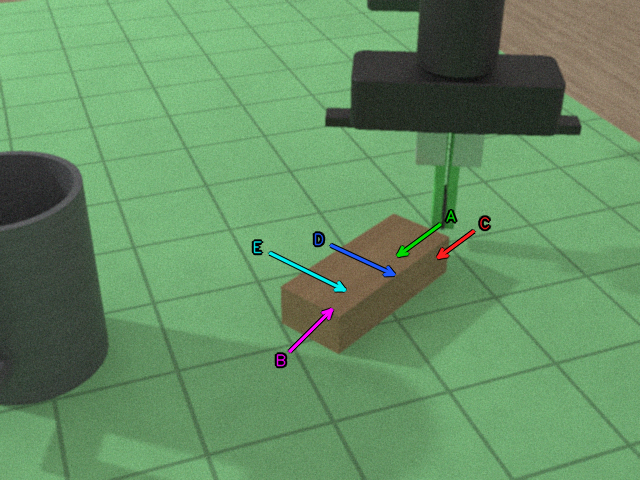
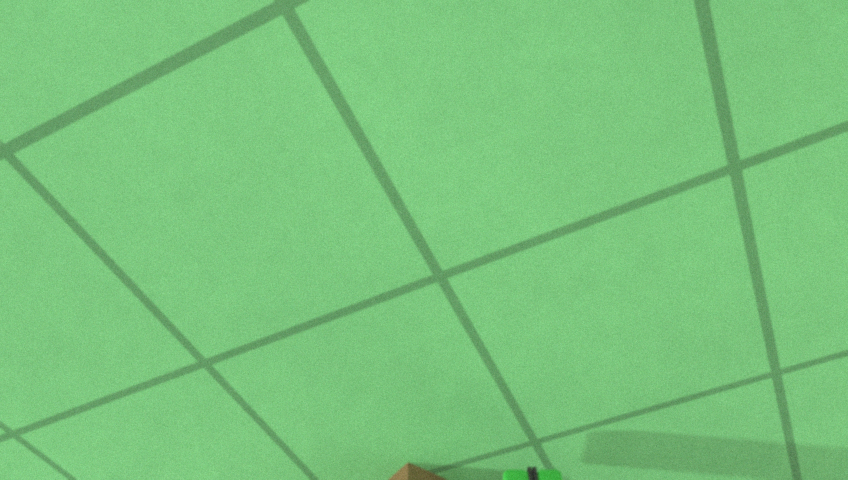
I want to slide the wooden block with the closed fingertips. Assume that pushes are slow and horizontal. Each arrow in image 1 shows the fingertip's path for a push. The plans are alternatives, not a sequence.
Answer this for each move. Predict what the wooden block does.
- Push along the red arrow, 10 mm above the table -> It slides along with almost no turn.
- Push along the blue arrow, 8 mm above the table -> It slides, and turns clockwise by about 30° (seen from above).
